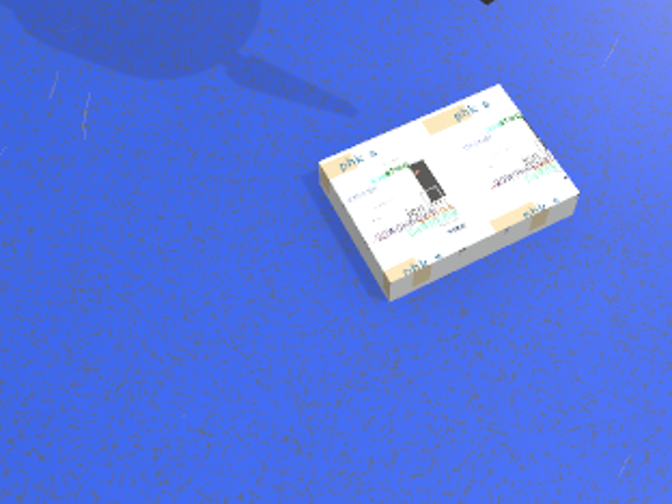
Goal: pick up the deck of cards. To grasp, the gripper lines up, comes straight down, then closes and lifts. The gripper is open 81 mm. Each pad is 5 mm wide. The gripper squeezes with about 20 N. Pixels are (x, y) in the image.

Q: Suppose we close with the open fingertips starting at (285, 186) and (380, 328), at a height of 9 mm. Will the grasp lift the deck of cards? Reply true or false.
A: false
